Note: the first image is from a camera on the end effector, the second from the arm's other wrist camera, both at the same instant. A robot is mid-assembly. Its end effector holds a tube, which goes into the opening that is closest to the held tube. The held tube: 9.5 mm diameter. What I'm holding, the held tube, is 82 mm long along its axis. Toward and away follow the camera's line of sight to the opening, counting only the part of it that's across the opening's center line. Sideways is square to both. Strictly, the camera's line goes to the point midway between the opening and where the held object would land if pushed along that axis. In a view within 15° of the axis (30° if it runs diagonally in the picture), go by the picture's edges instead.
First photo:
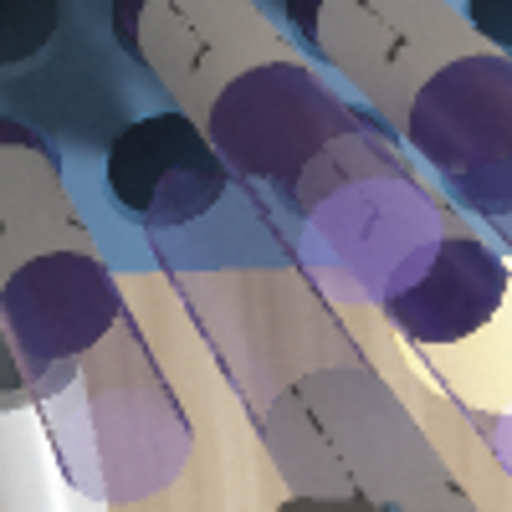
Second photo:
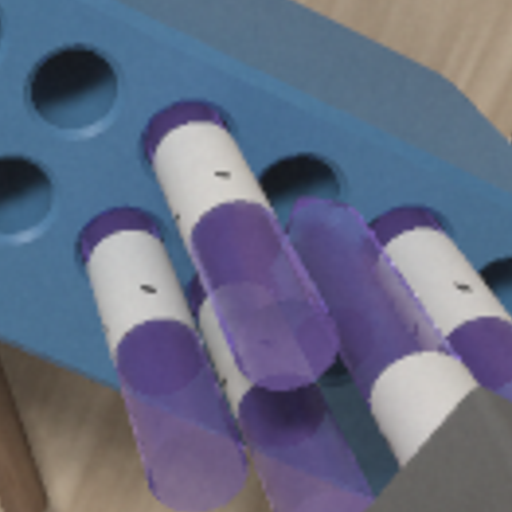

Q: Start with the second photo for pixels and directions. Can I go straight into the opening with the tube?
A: Yes. It's lined up and straight, so slide it straight in.
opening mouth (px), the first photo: (165, 168)
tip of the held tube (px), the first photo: (173, 179)
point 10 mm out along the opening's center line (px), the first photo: (197, 217)
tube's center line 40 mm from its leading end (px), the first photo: (327, 418)
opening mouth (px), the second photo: (299, 198)
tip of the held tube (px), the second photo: (304, 205)
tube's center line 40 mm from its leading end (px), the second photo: (418, 391)
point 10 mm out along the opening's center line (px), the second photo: (322, 236)
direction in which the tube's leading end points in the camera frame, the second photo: [-0.01, -0.41, 0.91]
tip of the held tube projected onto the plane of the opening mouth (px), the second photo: (299, 197)
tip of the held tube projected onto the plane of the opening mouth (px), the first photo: (166, 169)
